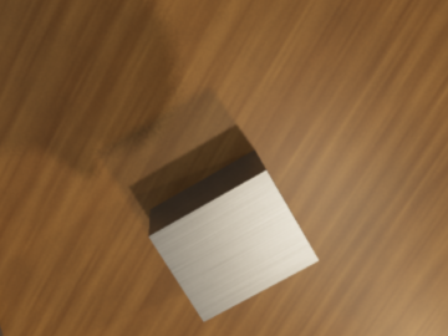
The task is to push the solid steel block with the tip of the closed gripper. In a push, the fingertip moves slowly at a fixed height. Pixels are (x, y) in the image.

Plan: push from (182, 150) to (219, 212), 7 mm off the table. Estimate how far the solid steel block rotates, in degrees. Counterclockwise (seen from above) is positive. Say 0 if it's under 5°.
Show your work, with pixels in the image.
In the image, it goes mostly down.
The center of mass is at (230, 233). Projected to the push's height, it's at (227, 225).
The push's line passes through the center of mass.
Pushing down, through the center of mass, slides it with almost no turn.
Answer: 0
